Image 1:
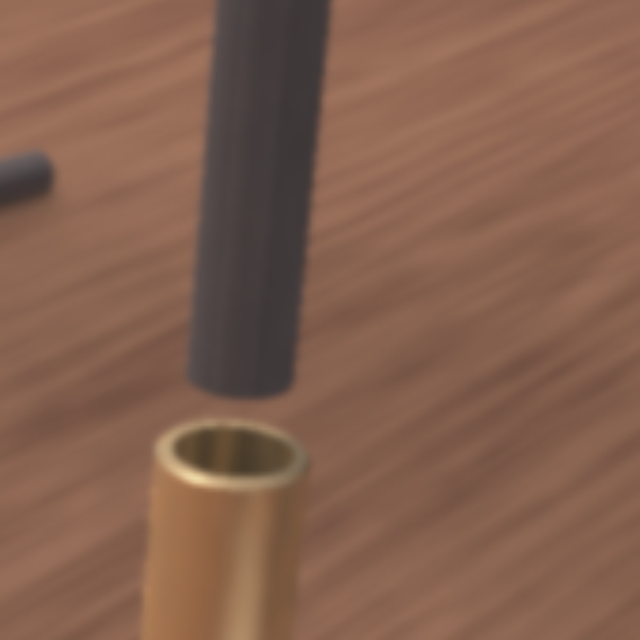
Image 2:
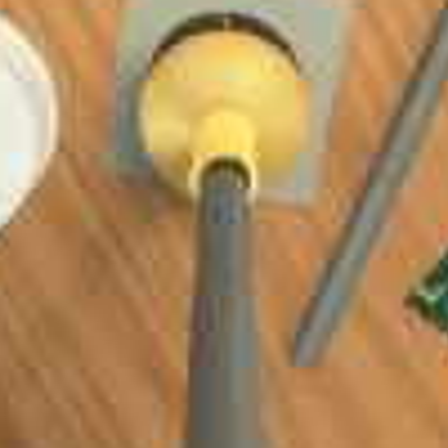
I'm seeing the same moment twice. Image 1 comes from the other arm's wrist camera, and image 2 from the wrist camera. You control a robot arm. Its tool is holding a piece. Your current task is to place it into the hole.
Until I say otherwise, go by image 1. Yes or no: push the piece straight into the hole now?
Yes. It's lined up and straight, so guide it straight in.
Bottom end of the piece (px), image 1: x=239, y=378
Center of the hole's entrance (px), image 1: x=233, y=451
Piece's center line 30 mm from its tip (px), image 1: x=267, y=67
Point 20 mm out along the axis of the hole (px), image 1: x=251, y=253
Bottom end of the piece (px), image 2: x=224, y=193
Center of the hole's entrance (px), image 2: x=224, y=182
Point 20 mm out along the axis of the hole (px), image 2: x=224, y=213
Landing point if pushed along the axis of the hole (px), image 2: x=224, y=182
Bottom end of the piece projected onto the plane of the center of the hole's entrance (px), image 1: x=233, y=451
